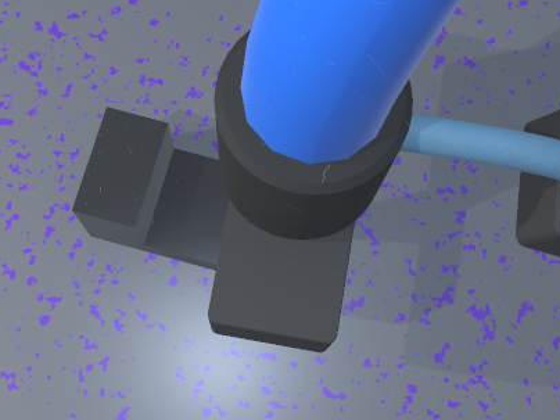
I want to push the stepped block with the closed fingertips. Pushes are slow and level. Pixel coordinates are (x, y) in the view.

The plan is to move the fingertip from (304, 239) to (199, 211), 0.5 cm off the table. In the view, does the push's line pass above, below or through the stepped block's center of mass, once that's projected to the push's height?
Through it

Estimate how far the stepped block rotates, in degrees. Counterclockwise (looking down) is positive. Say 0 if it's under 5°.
0
